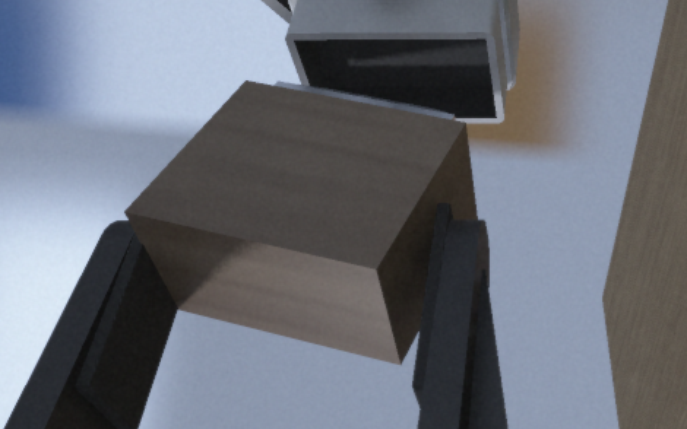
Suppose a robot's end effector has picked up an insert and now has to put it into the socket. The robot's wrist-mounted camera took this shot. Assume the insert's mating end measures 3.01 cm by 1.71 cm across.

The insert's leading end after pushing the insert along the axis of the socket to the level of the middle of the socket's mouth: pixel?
(390,99)
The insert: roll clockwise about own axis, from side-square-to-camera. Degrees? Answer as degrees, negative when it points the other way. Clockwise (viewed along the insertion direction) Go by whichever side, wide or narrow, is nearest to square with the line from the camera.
-35
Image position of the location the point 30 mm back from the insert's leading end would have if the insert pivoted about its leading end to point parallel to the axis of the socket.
(357,269)
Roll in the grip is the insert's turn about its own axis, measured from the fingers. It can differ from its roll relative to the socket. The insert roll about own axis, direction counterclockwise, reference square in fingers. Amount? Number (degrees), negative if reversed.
-1
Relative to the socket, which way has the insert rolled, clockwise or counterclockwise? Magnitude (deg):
0 degrees
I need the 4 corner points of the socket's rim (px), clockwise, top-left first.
(293,39), (486,38), (496,118), (321,118)
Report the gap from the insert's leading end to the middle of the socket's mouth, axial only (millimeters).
5.3 mm
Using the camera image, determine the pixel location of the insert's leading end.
(386,122)
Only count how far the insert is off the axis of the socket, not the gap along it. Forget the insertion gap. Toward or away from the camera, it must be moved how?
Toward the camera
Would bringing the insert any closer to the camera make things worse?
No
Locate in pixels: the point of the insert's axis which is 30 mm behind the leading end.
(297,248)
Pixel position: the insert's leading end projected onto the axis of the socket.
(395,103)
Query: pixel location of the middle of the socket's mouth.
(399,80)
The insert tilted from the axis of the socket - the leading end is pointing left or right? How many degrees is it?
right, 17 degrees
